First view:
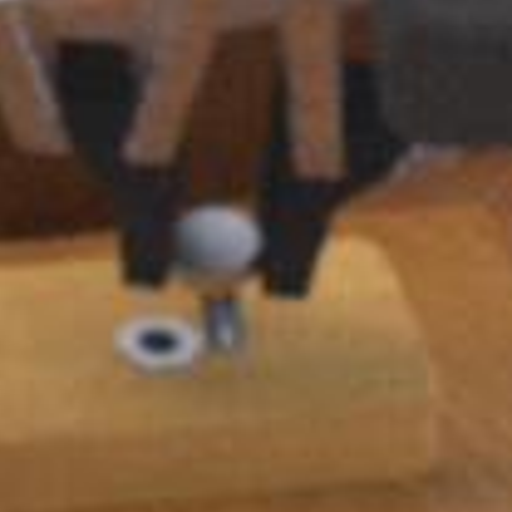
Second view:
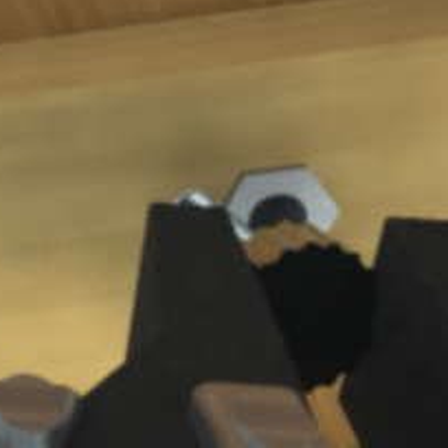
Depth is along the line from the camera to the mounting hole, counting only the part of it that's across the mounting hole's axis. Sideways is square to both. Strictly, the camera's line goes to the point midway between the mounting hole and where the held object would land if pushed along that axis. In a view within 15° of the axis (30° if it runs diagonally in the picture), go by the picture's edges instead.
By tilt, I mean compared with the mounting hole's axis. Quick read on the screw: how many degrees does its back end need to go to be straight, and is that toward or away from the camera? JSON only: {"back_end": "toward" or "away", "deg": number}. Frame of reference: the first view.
{"back_end": "away", "deg": 10}
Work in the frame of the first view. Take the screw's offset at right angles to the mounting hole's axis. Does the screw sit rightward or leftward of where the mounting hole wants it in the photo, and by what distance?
Rightward, 10.1 mm
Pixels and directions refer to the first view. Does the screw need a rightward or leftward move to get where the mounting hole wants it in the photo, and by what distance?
Leftward, 10.1 mm
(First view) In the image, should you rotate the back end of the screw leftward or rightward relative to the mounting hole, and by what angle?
Rightward, 8°
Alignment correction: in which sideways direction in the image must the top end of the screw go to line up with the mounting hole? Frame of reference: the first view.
Right
